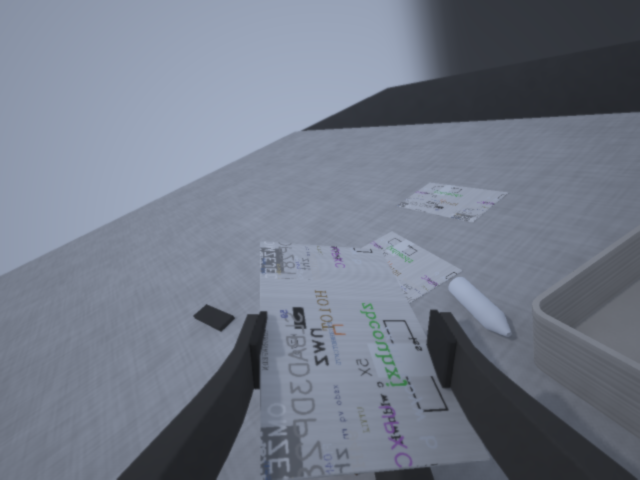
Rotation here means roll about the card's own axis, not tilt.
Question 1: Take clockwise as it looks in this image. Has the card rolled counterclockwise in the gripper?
no

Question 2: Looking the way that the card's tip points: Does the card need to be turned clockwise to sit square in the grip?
no

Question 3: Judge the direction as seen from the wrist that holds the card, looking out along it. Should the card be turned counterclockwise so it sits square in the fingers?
yes

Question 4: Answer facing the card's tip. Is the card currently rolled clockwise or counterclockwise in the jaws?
counterclockwise
